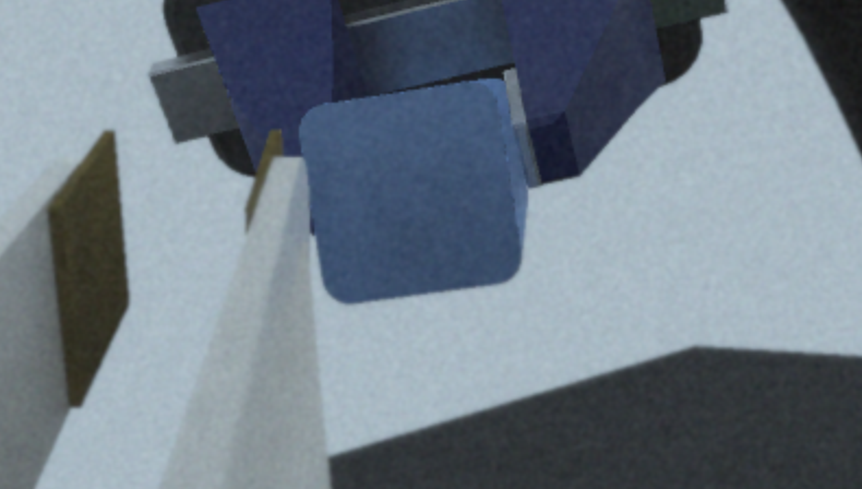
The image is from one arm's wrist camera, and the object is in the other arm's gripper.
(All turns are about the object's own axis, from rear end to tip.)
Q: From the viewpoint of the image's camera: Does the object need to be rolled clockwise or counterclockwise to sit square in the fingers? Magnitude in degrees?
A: counterclockwise, 4.3°
